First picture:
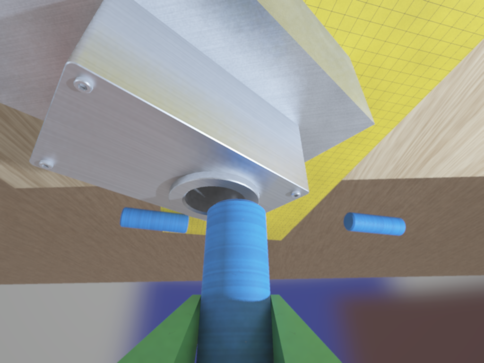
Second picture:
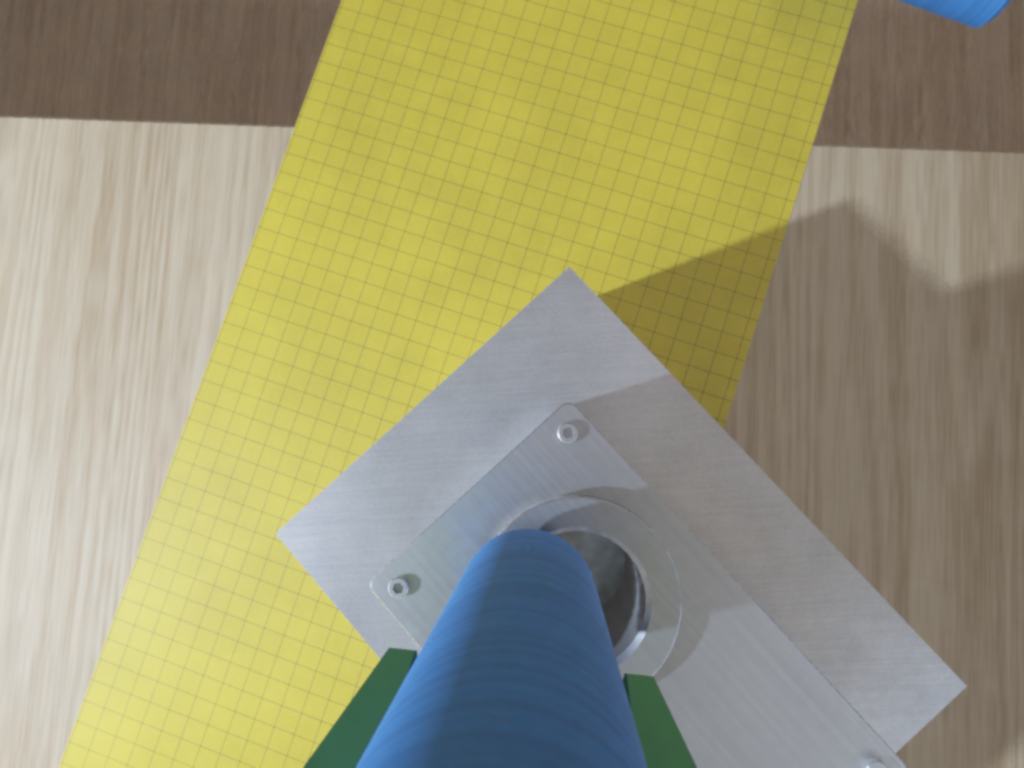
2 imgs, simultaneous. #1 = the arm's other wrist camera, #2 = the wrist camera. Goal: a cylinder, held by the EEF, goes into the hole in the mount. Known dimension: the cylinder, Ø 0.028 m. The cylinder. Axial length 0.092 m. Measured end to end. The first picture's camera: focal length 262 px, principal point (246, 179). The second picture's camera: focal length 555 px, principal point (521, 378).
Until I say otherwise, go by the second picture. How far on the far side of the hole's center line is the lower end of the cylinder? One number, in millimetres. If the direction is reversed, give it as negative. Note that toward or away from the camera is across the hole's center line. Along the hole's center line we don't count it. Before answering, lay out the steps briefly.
The second picture: tip at (528, 595), hole at (578, 600)
The first picture: tip at (236, 210), hole at (214, 202)
Let g be the gap along the axis, d the offset away from the second picture's camera, and s the offset to the right in the second picture
s ≈ -10.5 mm
In the second picture it looks -2.5 mm out along the axis: 0.3 g + 0.94 d + 0.13 s = -2.5
In the first picture it looks 3.3 mm out along the axis: 0.89 g - 0.45 d + 0.11 s = 3.3
Solving: g = 3.8 mm, d = -2.4 mm
Answer: -2.4
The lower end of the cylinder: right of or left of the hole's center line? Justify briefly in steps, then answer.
Tip at (528, 595), hole at (578, 600)
Gap along the axis ≈ 3.8 mm
Pushed straight in, it lands at (529, 589)
Its miss has a component of 49.0 px left
Scale that way ≈ 4.66 px/mm
Offset = 49.0 / 4.66 = 10.5 mm
Answer: left
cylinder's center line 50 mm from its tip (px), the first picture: (235, 328)
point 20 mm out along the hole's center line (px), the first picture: (212, 242)
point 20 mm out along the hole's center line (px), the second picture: (584, 636)
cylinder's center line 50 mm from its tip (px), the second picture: (513, 726)
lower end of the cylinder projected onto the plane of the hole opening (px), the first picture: (236, 203)
